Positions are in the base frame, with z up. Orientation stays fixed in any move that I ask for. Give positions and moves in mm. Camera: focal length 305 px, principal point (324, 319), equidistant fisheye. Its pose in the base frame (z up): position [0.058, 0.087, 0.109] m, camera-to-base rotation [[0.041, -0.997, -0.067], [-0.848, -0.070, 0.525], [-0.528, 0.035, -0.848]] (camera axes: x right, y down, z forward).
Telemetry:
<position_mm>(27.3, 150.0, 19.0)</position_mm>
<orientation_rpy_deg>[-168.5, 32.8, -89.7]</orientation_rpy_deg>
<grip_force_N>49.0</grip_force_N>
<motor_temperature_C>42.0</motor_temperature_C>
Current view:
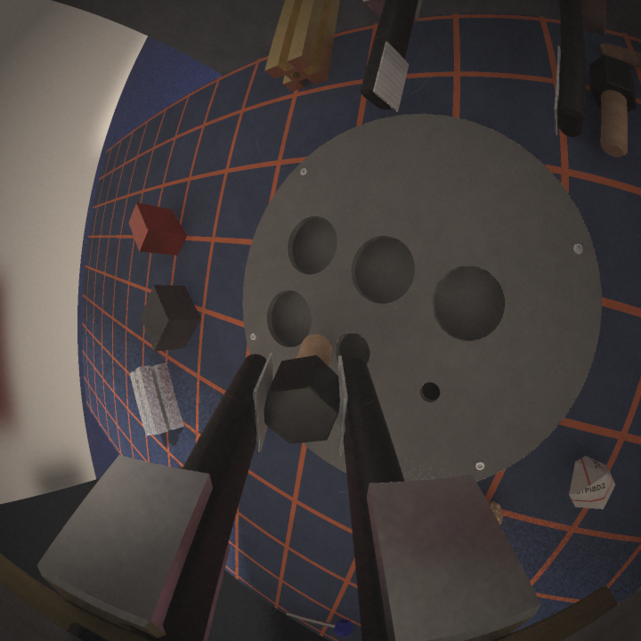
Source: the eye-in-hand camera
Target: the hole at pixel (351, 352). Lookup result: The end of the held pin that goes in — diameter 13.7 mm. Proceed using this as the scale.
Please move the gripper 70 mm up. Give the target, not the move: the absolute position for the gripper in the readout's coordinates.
(27.3, 150.0, 89.0)
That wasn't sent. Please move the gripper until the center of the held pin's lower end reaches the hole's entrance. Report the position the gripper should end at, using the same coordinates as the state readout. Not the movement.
(25.1, 136.1, 10.9)
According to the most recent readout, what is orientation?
[-168.5, 32.8, -89.7]
